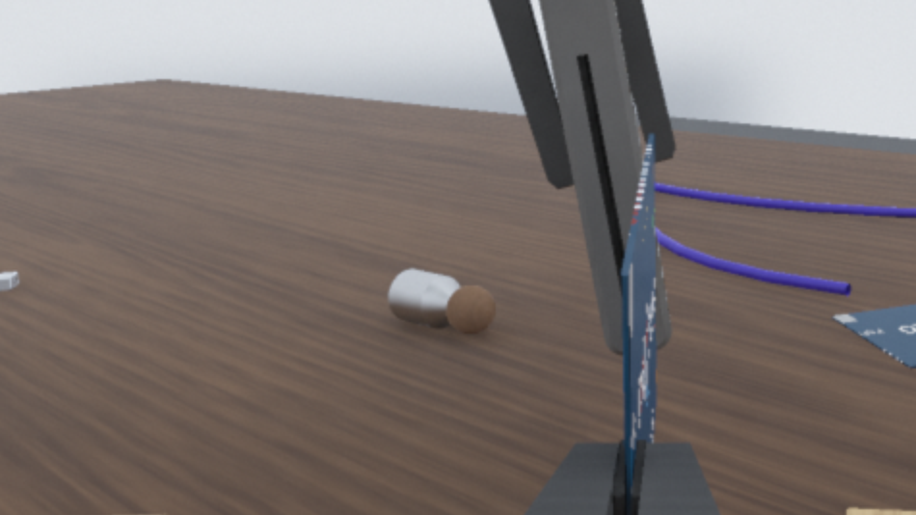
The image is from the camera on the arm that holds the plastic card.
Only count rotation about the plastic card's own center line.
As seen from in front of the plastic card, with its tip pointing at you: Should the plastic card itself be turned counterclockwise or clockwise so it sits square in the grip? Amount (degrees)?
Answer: 0°
